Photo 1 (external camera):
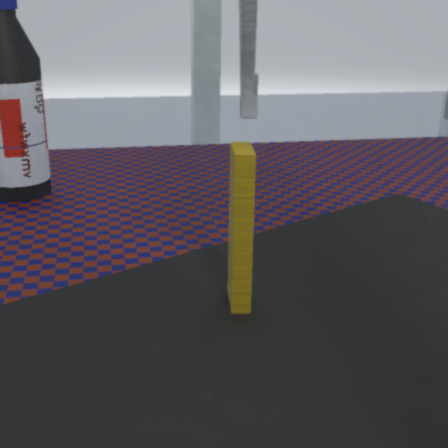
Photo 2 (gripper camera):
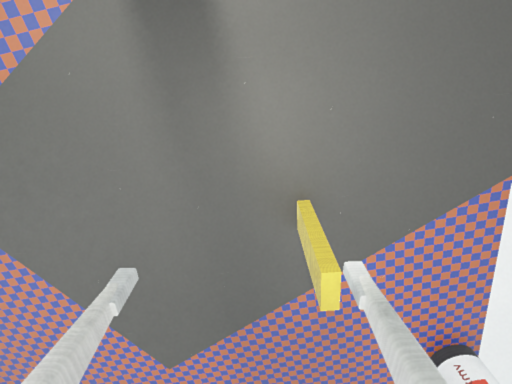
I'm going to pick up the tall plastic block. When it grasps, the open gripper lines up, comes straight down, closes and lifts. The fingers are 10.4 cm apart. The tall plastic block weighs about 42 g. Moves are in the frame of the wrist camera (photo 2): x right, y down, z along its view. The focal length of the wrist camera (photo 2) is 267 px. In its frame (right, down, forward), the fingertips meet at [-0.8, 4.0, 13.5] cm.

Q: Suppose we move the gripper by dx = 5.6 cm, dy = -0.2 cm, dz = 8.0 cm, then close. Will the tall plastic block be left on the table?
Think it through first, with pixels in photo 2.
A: Open fingertips: [251, 241] and [381, 237]
Their height above the table: 6.4 cm
Way in: clear.
The fingers overlap it by 4.5 cm from their tips.
Width at the pads: 1.2 cm
Once gripped, the pads press on it head-on.
Weight: about 42 g
Center of mass: [314, 245], 1.2 cm horizontally from the middle of where it's gripped
The pads can hold that.
Answer: No.
